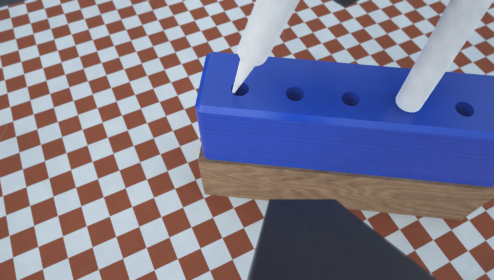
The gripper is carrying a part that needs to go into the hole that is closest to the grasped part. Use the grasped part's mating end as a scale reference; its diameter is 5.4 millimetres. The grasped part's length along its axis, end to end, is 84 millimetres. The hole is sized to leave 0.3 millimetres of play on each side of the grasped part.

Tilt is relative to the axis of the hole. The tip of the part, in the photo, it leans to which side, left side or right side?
left
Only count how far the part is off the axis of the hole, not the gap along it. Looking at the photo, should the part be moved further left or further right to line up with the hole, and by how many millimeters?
Further right, 2.1 mm
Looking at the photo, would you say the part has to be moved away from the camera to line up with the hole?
Yes
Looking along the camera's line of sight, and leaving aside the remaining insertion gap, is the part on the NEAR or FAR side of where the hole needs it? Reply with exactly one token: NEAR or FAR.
NEAR
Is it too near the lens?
Yes
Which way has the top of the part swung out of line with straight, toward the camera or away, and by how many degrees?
Toward the camera, 14°
